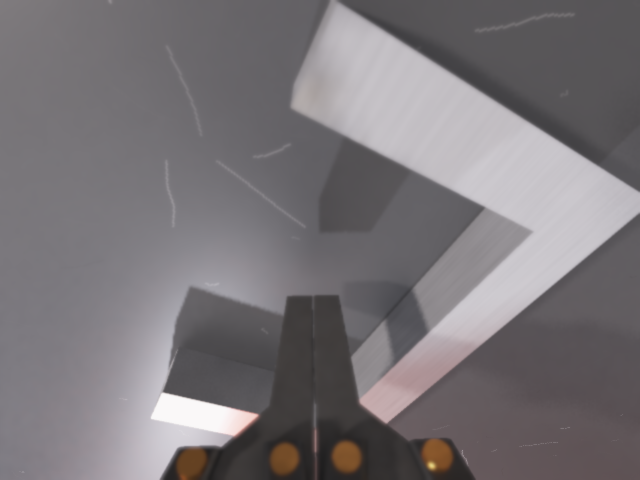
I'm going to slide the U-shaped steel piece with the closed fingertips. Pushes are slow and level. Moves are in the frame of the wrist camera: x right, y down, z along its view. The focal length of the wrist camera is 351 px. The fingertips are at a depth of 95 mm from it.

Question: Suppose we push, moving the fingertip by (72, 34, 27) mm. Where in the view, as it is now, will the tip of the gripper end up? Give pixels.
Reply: (521, 390)

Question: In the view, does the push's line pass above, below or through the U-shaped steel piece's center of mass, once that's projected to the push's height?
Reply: Through it

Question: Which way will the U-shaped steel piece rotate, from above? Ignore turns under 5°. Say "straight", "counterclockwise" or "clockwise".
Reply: straight

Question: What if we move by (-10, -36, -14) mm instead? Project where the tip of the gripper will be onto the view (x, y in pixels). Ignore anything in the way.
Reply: (269, 164)

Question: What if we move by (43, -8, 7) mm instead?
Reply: (461, 278)

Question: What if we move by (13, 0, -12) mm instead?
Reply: (365, 319)
